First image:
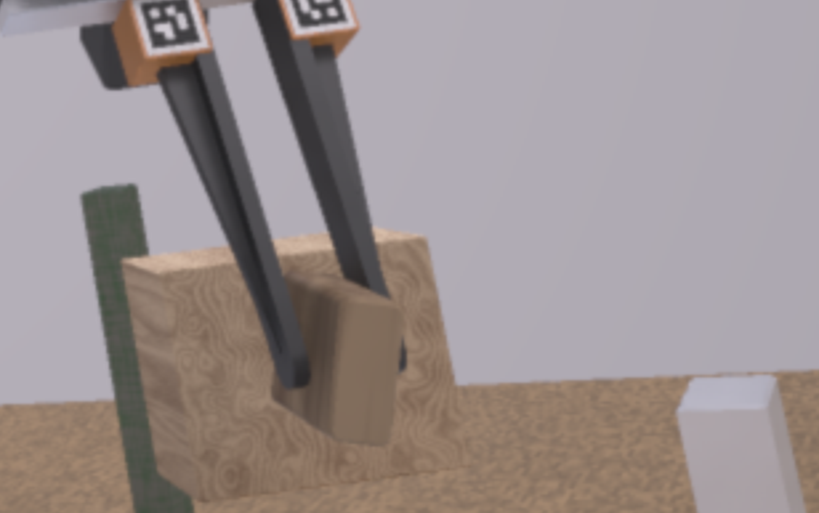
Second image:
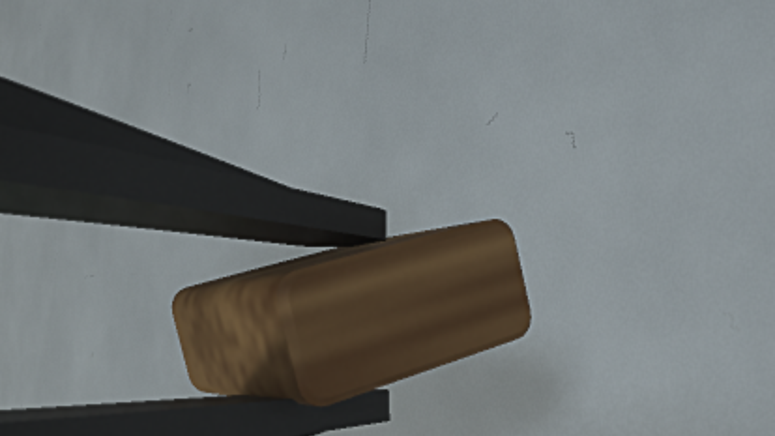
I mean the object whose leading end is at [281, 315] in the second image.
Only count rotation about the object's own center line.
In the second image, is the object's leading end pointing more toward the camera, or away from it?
Away

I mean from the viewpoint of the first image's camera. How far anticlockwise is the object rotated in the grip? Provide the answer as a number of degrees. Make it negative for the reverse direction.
-15

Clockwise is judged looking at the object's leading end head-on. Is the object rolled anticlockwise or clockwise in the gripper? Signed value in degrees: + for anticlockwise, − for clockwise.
-15

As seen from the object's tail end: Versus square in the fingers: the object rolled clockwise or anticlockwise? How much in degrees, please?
Anticlockwise, 15 deg

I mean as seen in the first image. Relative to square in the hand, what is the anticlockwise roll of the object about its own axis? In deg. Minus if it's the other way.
-15
